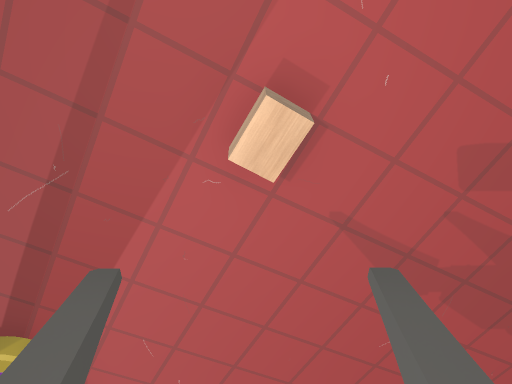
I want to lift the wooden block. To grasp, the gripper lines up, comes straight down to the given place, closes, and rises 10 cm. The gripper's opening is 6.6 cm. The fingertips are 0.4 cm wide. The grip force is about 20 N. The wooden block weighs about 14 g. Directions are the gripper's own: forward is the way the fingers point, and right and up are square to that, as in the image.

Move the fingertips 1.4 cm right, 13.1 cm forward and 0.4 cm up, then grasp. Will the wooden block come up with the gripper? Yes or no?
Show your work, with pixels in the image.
Open fingertips: (213, 108) and (329, 108)
Their height above the table: 0.8 cm
Way in: clear.
The fingers overlap it by 1.0 cm from their tips.
They meet a corner or a slope.
That's too steep for friction to hold.
Answer: No
